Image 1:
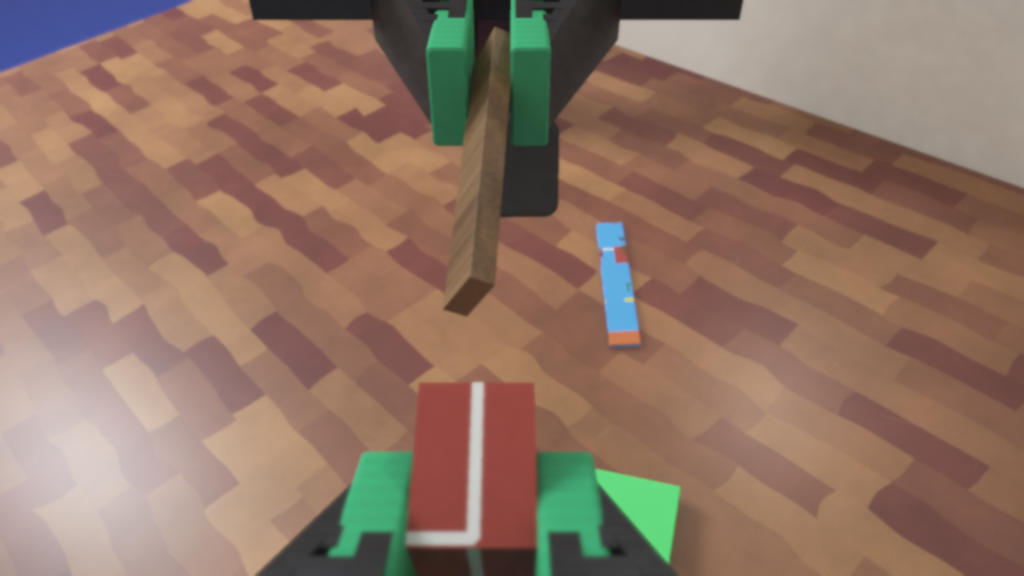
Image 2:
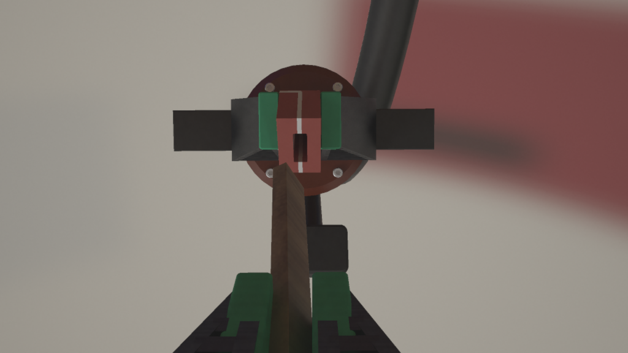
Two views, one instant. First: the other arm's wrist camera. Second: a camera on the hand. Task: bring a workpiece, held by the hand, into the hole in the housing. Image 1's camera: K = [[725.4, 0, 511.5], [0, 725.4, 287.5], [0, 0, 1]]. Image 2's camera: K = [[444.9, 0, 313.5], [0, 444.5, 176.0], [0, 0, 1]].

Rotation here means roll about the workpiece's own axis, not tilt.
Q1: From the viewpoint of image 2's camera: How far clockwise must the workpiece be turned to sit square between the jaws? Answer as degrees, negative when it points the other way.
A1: 26.3
